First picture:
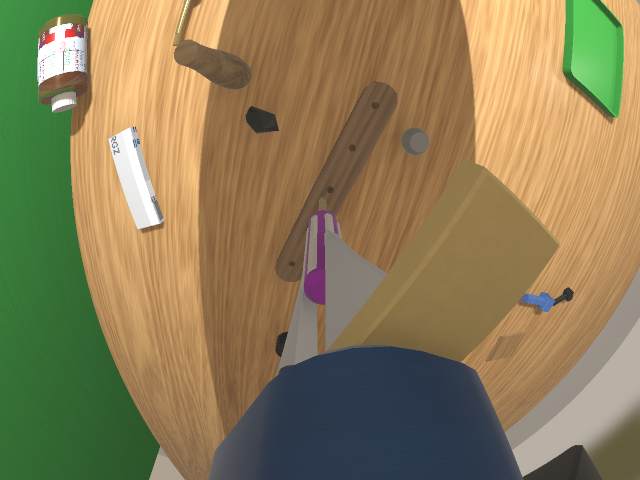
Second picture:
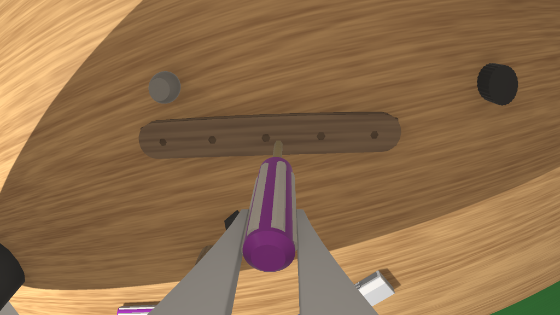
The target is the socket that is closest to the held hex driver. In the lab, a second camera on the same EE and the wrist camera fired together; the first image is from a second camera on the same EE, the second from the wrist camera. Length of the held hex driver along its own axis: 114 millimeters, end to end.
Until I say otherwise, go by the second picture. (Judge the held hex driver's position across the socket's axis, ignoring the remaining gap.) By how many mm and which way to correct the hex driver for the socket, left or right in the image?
8.6 mm left
